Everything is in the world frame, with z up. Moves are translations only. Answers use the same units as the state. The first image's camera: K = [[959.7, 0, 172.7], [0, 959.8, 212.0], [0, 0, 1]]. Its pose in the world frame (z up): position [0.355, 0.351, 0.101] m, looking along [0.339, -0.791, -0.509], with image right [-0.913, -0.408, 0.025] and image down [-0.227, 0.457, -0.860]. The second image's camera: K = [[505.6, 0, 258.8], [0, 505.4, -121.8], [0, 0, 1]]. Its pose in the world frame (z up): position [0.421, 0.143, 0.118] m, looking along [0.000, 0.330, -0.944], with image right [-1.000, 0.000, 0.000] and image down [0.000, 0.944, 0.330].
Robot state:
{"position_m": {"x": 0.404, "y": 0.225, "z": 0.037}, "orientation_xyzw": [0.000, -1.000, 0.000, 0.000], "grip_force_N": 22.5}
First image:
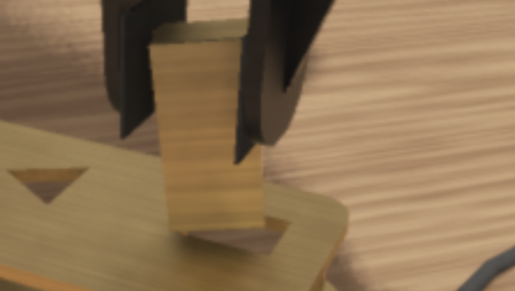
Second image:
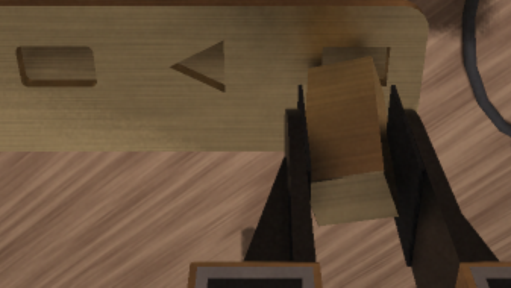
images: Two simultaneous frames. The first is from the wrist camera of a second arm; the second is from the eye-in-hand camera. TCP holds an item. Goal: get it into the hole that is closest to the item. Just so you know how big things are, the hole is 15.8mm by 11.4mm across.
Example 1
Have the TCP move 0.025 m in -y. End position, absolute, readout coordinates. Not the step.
{"x": 0.404, "y": 0.200, "z": 0.037}
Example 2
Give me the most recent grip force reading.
22.5 N
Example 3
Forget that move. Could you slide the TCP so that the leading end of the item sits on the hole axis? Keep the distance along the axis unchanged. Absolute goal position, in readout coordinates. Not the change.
{"x": 0.402, "y": 0.223, "z": 0.037}
